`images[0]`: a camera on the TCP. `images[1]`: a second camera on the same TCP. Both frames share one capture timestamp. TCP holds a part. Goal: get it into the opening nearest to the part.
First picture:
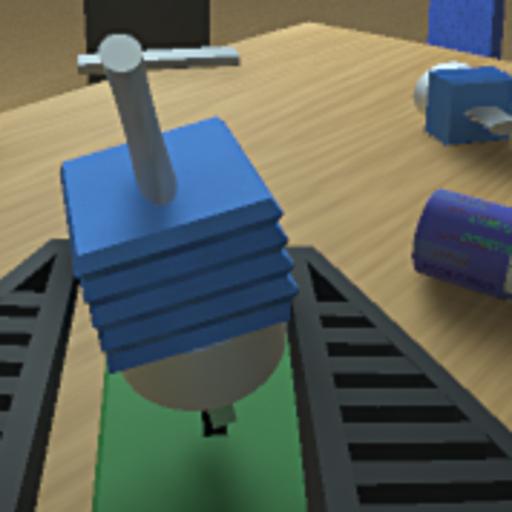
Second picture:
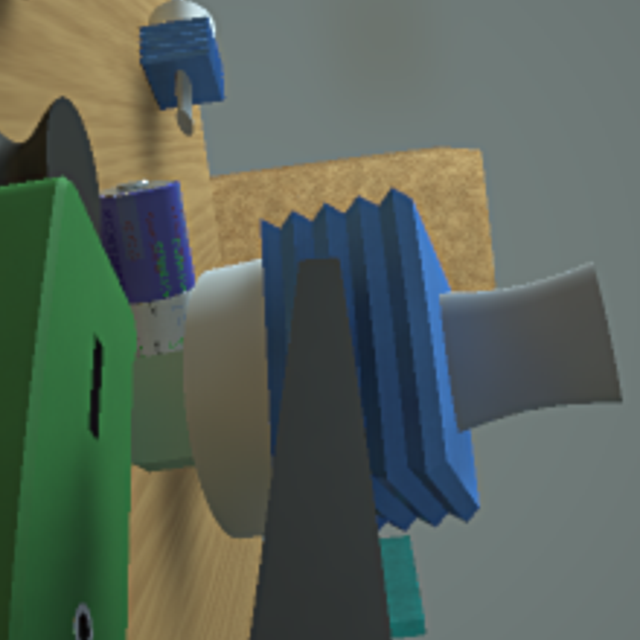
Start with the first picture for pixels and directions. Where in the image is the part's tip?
(216, 398)
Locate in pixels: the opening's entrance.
(213, 409)
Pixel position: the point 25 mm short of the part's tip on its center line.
(183, 276)
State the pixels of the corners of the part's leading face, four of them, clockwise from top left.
(197, 376), (218, 370), (236, 421), (214, 428)
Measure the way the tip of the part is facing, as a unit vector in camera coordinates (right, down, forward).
[0.26, 0.86, 0.44]
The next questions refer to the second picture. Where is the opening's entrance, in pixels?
(96, 386)
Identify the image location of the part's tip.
(138, 415)
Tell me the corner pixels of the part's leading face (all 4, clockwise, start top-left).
(132, 362), (145, 371), (144, 469), (130, 462)
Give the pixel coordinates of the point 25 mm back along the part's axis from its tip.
(314, 385)
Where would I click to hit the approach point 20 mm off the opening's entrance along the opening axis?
(237, 371)
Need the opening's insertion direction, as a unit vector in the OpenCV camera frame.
[-0.98, 0.12, 0.13]
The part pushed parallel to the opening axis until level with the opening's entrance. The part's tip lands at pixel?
(94, 419)
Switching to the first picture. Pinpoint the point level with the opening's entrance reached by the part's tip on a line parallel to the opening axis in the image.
(215, 427)
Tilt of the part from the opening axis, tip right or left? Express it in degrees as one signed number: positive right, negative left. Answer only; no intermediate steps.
12
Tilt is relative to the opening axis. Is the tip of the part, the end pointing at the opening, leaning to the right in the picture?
Yes
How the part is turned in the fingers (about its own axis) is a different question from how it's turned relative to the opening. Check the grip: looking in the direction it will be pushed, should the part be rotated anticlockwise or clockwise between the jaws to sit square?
It should be rotated clockwise between the jaws.
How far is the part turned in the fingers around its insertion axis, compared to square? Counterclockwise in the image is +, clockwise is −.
12°
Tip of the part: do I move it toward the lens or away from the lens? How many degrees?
Toward the lens, 4°
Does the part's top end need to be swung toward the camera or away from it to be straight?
The top end needs to be swung away from the camera.
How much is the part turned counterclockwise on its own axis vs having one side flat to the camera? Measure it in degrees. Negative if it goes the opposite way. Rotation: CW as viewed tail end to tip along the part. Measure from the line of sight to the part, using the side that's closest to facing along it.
2
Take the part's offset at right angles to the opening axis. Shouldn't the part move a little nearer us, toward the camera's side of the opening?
No
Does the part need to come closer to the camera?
No.
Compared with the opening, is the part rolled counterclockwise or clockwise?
Counterclockwise
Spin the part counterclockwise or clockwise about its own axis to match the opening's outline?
Clockwise
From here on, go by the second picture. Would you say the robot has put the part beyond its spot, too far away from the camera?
No
